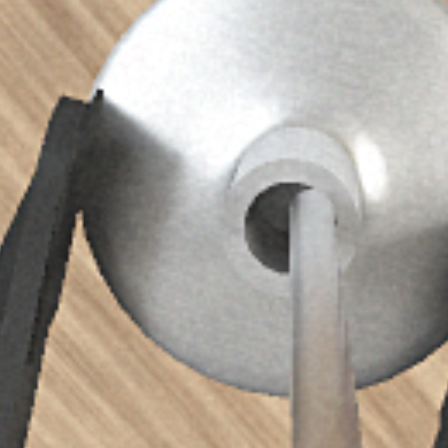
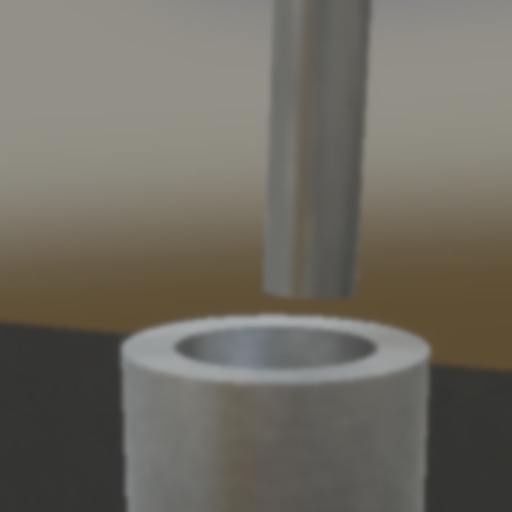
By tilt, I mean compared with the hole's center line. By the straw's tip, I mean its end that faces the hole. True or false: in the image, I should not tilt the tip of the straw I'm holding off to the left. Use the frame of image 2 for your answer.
True

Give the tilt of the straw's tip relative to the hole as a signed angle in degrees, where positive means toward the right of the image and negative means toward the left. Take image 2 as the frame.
-1.9°

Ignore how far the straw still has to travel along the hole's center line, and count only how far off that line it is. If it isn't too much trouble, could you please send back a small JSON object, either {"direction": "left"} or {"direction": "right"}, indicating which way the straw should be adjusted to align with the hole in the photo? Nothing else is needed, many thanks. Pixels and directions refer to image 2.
{"direction": "left"}

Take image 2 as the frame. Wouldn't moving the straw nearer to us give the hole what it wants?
Yes
